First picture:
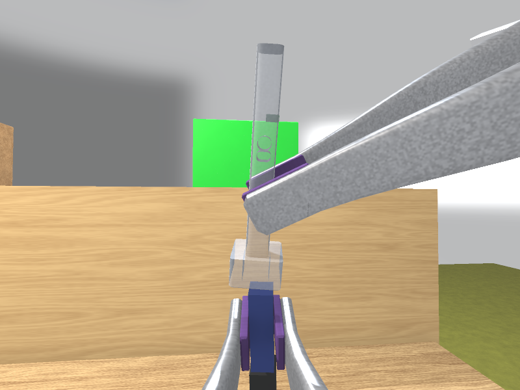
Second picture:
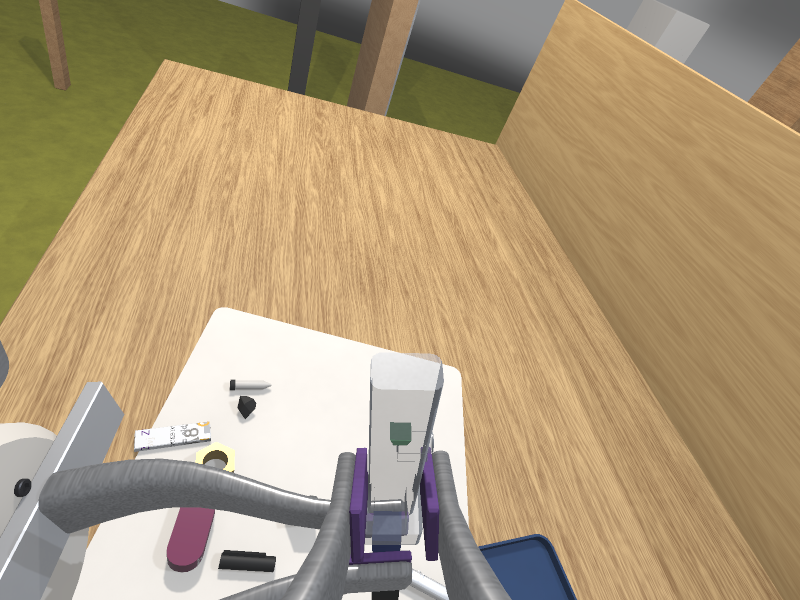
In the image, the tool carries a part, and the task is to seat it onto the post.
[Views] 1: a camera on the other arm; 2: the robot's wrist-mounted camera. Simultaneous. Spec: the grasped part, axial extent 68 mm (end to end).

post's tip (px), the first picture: [261, 288]
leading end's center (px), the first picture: [255, 276]
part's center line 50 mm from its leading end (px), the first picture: [266, 118]
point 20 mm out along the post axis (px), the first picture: [259, 231]
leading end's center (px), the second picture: [389, 513]
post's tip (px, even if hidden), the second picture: [387, 525]
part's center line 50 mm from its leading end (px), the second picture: [400, 425]
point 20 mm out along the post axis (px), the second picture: [387, 492]
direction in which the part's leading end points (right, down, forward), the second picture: [-0.06, 0.68, 0.73]
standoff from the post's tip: 4.0 mm
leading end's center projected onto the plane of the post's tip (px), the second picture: [389, 519]
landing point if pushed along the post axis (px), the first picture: [256, 287]
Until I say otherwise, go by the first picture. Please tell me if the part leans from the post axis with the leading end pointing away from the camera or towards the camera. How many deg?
towards, 1.3 degrees
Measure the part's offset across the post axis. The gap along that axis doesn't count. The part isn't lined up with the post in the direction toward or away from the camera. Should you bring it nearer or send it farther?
Nearer
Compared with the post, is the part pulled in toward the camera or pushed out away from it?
Pushed out
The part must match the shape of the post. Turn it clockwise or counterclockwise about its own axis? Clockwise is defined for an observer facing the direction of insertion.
clockwise
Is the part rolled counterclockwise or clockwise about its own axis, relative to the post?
counterclockwise
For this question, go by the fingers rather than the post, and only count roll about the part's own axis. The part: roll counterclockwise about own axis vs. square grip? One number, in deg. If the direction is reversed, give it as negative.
-0.3
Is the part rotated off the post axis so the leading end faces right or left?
left
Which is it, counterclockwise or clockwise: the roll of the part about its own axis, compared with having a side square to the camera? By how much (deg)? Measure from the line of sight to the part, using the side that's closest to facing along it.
clockwise, 0.7 degrees
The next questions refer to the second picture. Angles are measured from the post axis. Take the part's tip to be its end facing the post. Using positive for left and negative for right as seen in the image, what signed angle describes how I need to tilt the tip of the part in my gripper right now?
-1.7°
